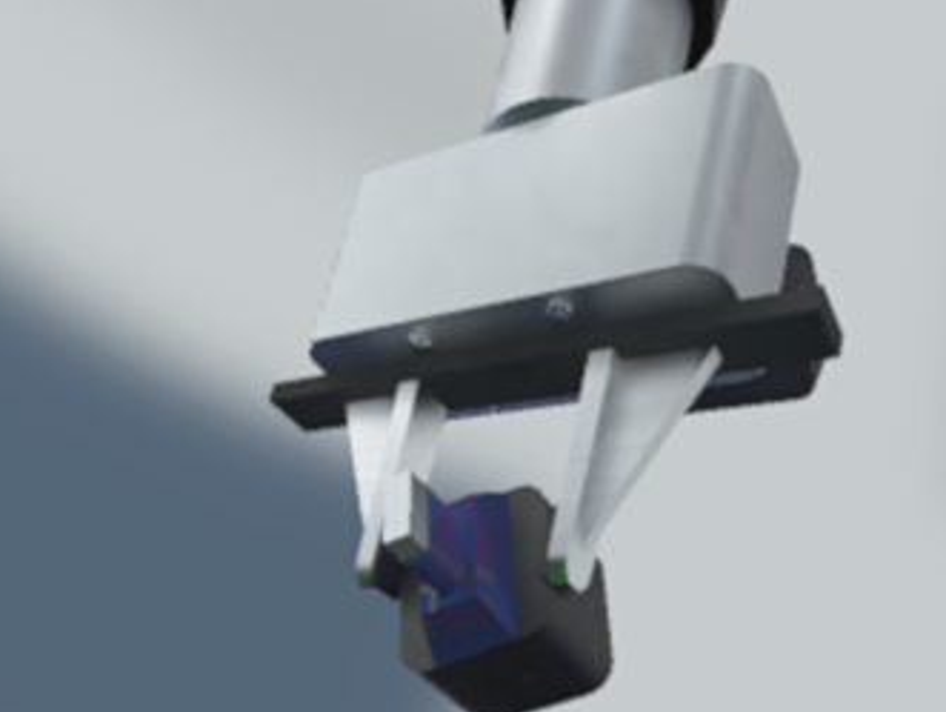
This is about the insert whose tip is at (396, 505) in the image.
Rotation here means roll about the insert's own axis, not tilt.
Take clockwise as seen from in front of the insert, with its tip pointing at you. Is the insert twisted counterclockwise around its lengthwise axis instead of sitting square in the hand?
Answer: yes
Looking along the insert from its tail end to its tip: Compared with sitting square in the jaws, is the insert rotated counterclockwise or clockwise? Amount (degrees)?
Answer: 19° clockwise
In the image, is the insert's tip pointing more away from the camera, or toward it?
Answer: toward
